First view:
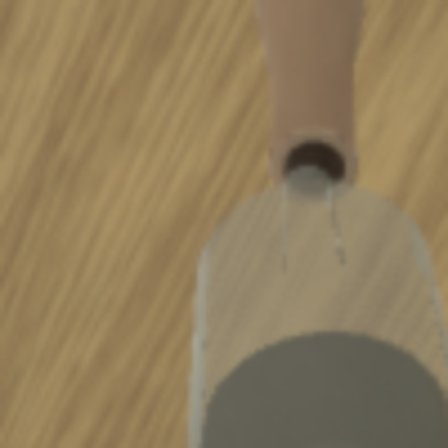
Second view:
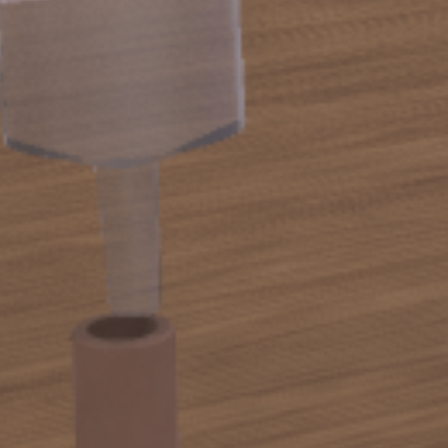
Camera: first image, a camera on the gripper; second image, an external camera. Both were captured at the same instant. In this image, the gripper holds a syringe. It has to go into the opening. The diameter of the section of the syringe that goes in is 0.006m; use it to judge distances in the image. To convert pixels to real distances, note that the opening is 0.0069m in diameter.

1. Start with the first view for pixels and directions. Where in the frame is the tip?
(307,184)

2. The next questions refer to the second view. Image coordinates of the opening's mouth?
(123,327)

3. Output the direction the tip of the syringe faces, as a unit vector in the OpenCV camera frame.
[0.05, 0.99, 0.09]

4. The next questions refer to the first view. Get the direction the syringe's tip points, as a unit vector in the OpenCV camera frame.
[-0.05, -0.41, 0.91]

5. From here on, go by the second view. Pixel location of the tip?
(135,309)

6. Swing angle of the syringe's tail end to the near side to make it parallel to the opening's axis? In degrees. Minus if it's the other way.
1

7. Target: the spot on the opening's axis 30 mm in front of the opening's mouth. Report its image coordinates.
(112,15)

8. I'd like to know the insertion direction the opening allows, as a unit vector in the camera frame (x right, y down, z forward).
[0.03, 0.99, 0.11]

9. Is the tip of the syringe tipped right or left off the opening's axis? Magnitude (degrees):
right, 1°

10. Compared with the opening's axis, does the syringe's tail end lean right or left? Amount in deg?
left, 1°

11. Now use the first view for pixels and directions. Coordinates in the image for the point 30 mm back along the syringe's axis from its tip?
(322,368)

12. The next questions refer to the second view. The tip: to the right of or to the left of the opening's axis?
right

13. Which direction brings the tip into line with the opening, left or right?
left

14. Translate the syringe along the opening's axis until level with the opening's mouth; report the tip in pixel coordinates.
(136,325)

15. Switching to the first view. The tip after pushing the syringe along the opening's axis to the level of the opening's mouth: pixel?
(307,176)

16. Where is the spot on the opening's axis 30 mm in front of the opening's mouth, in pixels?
(318,347)

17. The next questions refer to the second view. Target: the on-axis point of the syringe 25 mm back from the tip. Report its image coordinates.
(119,49)

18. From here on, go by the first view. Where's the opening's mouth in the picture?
(314,168)

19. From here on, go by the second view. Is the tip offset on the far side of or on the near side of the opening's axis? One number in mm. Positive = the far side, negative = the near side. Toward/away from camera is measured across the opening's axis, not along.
0.2
